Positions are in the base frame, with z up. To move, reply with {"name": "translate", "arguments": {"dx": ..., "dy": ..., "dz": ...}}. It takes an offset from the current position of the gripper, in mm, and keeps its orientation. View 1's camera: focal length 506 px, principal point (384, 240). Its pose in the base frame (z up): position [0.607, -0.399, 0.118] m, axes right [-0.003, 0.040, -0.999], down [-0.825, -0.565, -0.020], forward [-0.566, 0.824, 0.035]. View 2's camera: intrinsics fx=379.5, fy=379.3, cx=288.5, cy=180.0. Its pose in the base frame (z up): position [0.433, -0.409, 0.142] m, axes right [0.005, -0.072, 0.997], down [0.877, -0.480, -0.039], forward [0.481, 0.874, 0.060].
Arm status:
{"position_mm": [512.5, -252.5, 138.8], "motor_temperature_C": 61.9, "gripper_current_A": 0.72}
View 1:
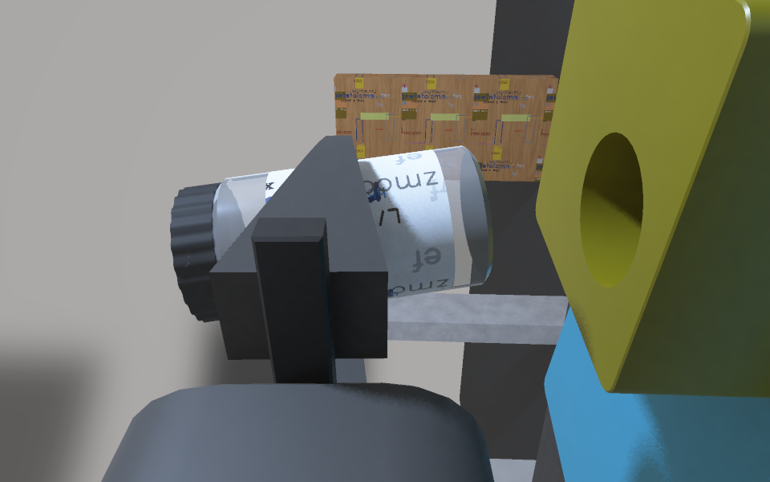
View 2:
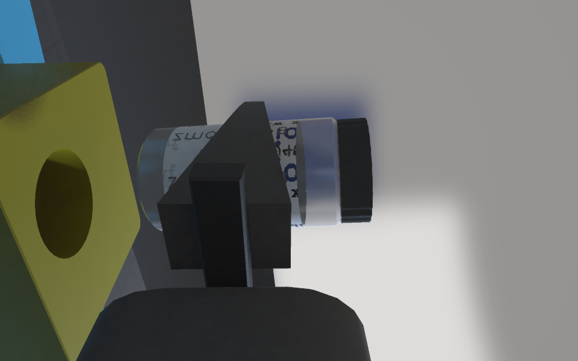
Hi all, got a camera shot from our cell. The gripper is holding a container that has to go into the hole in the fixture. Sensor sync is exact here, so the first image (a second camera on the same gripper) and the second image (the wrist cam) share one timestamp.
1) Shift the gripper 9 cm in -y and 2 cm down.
{"name": "translate", "arguments": {"dx": 0.0, "dy": -90.0, "dz": -20.0}}
